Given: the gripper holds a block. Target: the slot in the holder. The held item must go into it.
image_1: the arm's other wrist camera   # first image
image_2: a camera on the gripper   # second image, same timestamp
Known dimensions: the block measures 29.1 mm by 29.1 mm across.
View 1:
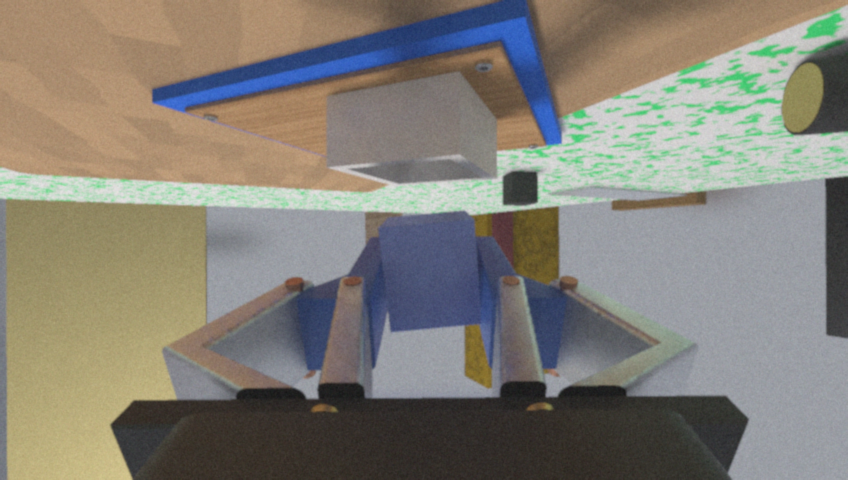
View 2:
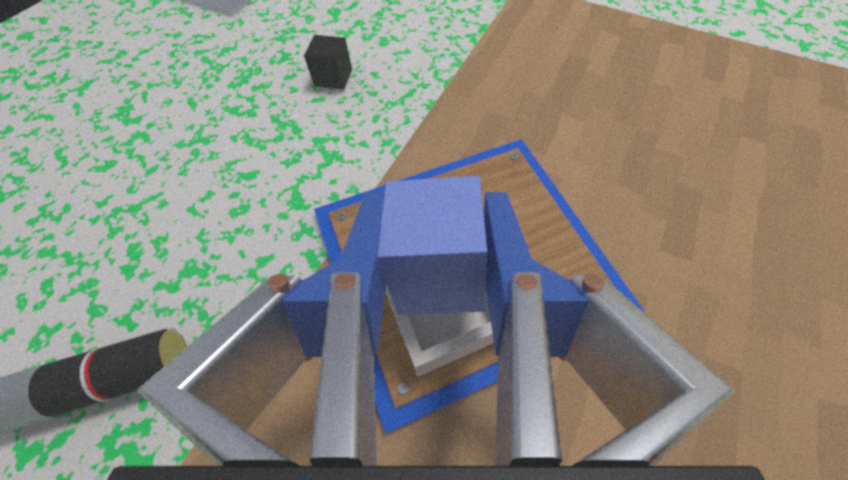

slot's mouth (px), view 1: (419, 173)
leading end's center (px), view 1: (426, 218)
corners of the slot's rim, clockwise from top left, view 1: (346, 168), (450, 159), (483, 178), (398, 183)
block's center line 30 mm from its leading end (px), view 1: (434, 302)
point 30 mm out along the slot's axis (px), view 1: (420, 262)
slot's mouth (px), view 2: (446, 292)
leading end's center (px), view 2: (441, 276)
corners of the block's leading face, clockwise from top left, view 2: (403, 246), (479, 242), (485, 312), (398, 315)
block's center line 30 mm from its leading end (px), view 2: (433, 221)
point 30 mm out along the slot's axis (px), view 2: (448, 259)
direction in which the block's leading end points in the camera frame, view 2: [0.09, 0.62, 0.78]
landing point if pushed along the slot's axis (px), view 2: (440, 291)
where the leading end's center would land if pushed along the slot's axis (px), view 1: (426, 173)
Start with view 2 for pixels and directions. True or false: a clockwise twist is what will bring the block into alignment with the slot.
False
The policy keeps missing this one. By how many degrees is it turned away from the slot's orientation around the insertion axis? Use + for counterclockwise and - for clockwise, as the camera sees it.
-23°
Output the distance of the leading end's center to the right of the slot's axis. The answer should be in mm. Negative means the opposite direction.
-2
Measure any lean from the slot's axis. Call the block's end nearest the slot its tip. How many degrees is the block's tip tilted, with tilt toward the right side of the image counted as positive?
6°
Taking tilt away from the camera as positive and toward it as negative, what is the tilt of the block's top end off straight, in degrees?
+10°
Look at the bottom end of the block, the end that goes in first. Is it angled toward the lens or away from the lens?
toward
